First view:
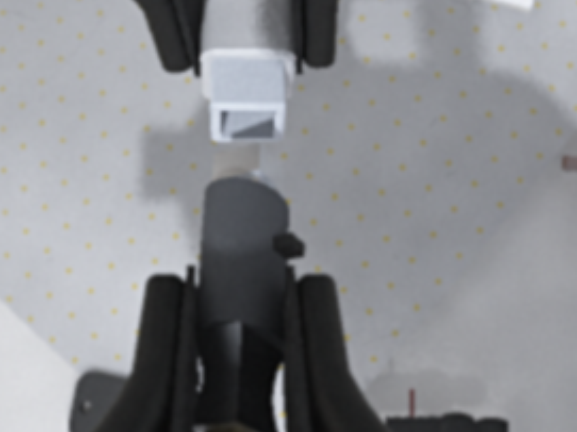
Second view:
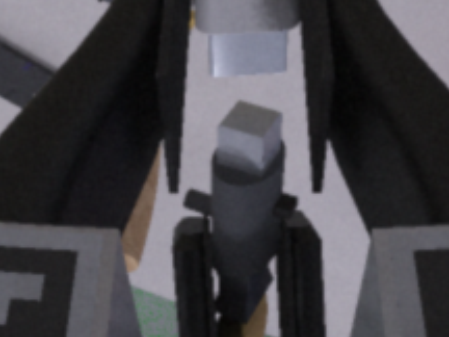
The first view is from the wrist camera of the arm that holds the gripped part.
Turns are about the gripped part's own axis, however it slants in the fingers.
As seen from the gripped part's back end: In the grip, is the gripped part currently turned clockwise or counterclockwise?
Counterclockwise

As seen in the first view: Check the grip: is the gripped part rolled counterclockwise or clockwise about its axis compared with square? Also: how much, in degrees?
Counterclockwise, 29.1°

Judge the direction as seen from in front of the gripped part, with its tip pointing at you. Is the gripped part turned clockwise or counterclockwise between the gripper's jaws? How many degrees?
Clockwise, 29.1°

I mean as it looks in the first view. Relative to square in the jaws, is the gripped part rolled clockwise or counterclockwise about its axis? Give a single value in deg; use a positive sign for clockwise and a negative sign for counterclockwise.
-29.1

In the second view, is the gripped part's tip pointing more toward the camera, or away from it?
Toward
